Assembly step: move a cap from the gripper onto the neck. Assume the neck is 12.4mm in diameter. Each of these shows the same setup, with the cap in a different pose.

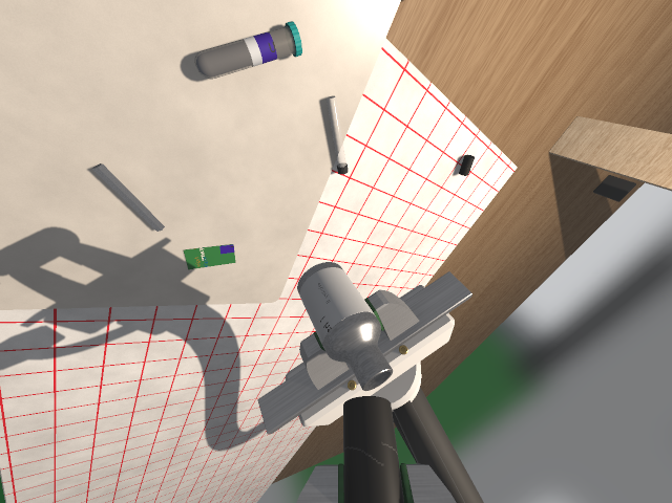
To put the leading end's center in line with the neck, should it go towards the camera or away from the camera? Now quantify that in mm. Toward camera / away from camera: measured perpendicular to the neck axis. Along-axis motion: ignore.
Towards, 2.8 mm
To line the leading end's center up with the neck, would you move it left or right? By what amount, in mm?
Right, 7.2 mm
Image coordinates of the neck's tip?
[378, 380]
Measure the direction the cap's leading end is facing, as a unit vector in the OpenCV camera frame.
[-0.01, -0.67, 0.74]

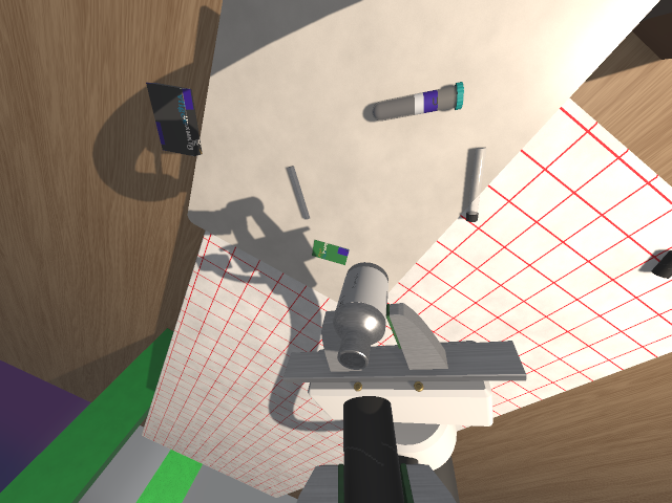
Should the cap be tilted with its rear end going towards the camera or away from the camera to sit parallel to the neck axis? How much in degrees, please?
Towards, 9 degrees
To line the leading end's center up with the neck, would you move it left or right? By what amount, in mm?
Left, 7.3 mm
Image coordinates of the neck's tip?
[352, 360]
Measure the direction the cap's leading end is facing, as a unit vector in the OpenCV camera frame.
[-0.01, -0.67, 0.74]

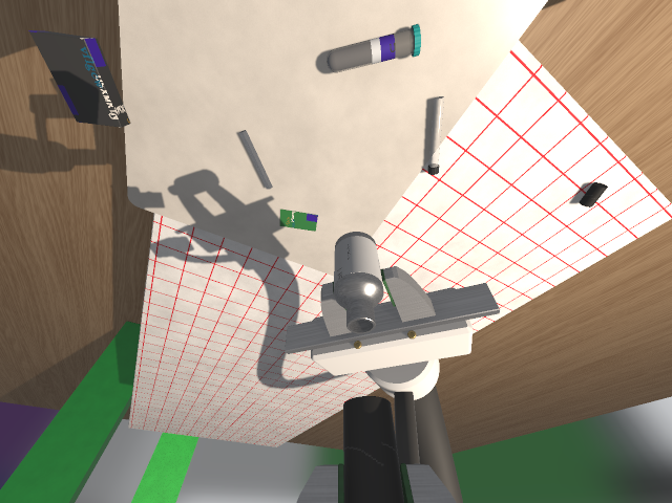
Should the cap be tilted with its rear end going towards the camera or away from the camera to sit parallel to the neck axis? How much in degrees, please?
0 degrees
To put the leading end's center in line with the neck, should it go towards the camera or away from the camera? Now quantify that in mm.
0.0 mm
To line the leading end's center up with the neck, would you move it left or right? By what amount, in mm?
0.0 mm
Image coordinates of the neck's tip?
[361, 326]
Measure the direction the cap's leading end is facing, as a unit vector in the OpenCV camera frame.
[-0.01, -0.67, 0.74]

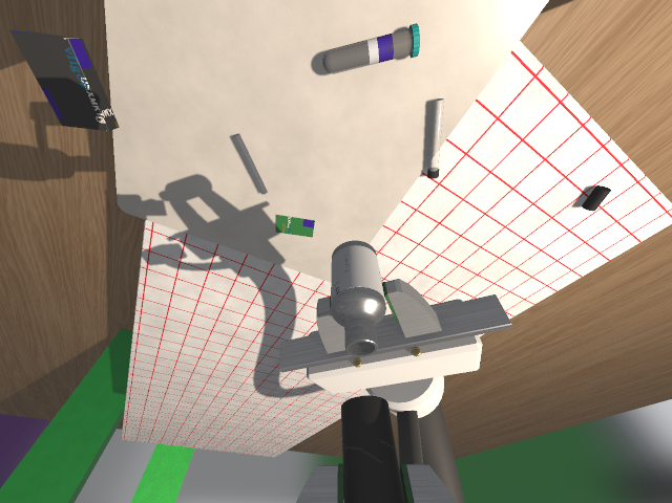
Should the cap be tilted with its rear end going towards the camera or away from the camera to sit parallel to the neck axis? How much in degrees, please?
Away, 2 degrees
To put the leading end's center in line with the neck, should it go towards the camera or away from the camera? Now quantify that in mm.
Towards, 5.5 mm
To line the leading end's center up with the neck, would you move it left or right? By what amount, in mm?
Right, 0.6 mm
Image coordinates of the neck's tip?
[361, 348]
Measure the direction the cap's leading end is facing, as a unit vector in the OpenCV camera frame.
[-0.04, -0.63, 0.77]

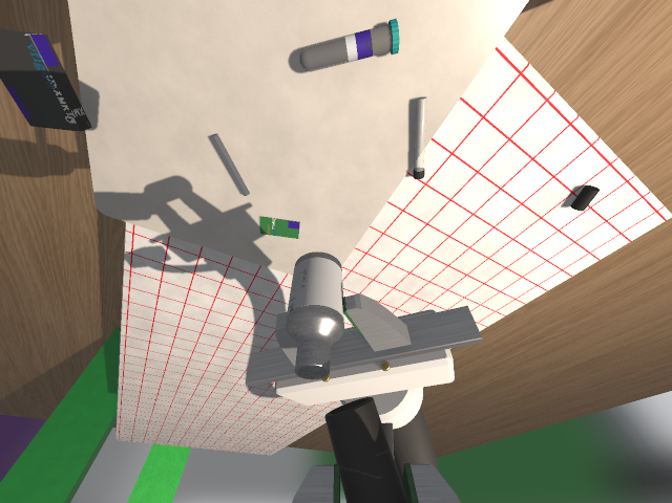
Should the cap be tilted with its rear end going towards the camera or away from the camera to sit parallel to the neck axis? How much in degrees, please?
Towards, 23 degrees
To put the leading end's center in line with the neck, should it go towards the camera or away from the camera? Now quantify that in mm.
Away, 2.7 mm
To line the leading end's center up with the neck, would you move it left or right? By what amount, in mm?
Left, 12.3 mm
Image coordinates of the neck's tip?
[312, 372]
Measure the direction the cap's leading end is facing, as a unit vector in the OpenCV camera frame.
[-0.31, -0.87, 0.39]

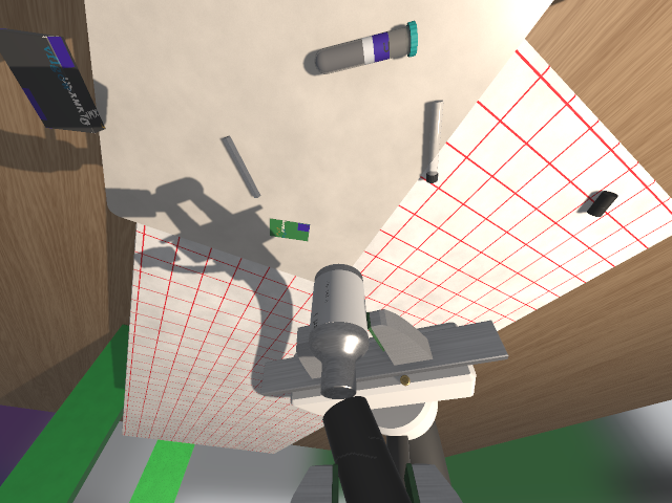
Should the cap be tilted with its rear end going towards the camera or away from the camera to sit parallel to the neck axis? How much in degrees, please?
Away, 5 degrees
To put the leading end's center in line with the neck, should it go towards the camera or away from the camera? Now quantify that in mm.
Towards, 3.4 mm
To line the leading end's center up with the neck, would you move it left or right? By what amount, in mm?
Left, 2.1 mm
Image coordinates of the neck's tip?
[338, 393]
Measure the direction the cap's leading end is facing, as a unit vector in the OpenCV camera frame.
[-0.36, -0.56, 0.75]

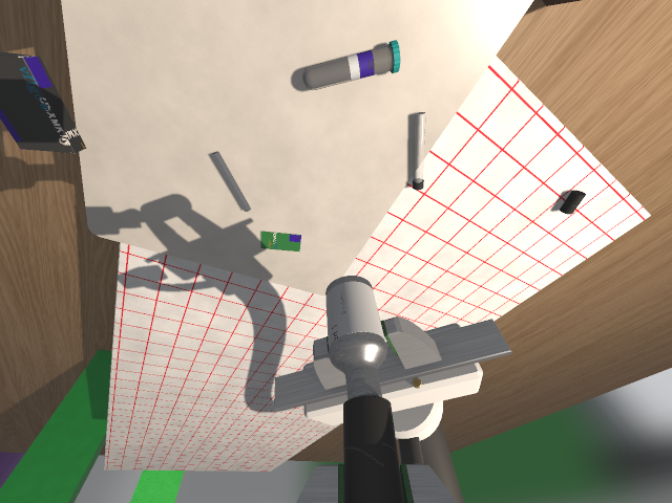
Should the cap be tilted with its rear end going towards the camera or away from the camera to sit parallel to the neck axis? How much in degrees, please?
Towards, 1 degree
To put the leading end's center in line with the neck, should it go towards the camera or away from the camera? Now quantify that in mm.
Away, 4.3 mm
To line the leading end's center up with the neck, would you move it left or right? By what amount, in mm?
Left, 0.3 mm
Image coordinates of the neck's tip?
[365, 401]
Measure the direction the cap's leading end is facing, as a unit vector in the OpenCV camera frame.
[-0.01, -0.67, 0.74]

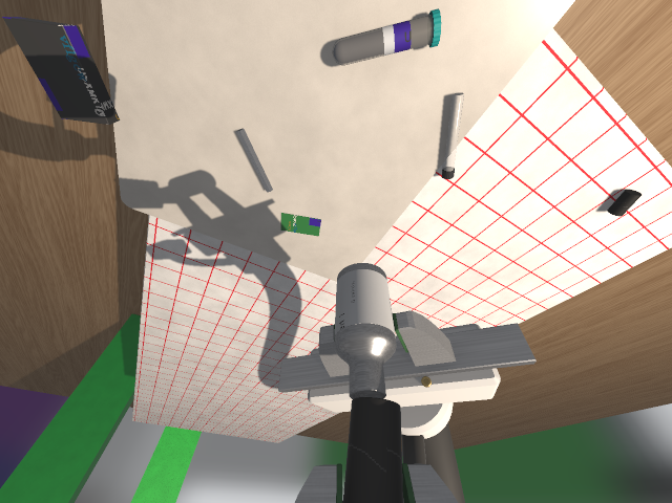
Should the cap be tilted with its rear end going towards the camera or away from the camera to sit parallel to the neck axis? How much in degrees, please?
Towards, 5 degrees
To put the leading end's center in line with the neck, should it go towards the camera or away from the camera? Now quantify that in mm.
Towards, 1.2 mm
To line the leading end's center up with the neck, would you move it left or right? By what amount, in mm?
Left, 2.6 mm
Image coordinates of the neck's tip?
[367, 396]
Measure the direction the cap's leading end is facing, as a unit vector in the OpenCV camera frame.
[0.12, -0.75, 0.65]
